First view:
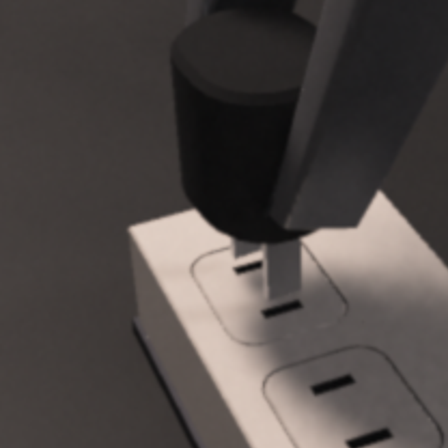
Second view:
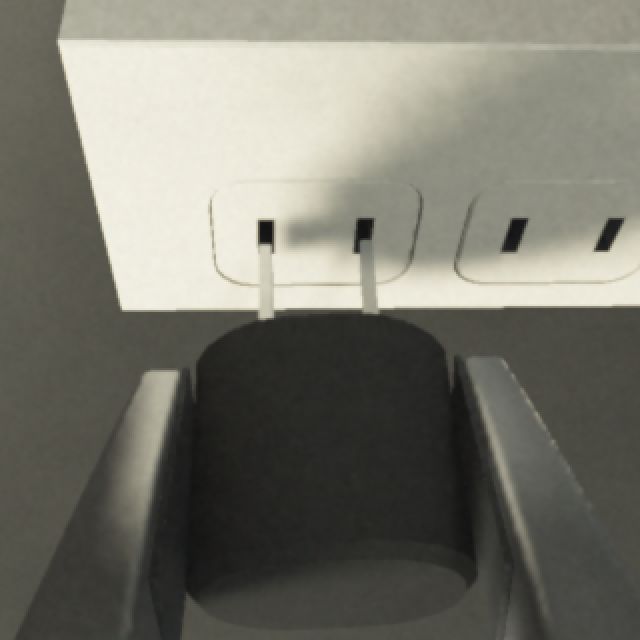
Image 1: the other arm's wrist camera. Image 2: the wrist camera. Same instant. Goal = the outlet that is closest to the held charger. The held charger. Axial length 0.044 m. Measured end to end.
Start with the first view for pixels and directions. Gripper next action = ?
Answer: Turn the held charger 4° clockwise, as seen from its back end. Then push it straight in.

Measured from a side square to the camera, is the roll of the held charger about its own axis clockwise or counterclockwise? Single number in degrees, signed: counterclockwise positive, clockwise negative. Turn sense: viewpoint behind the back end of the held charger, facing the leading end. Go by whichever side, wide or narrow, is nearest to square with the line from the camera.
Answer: 25
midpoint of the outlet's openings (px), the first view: (267, 287)
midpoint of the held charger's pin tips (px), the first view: (266, 273)
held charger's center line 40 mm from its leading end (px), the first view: (257, 68)
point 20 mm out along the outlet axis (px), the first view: (263, 192)
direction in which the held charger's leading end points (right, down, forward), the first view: [0.06, 0.79, 0.62]
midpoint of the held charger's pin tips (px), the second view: (315, 256)
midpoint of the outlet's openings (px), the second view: (315, 236)
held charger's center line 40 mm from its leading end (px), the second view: (331, 563)
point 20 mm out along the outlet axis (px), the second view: (321, 367)
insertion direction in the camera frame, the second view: [-0.04, -0.81, 0.59]
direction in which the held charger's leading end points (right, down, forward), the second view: [-0.04, -0.81, 0.59]
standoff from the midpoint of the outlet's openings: 0.31 cm
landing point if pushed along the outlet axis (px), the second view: (314, 237)
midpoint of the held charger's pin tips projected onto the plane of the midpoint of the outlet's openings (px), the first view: (266, 287)

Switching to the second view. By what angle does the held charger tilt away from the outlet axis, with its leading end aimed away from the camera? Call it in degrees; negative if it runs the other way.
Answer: 0
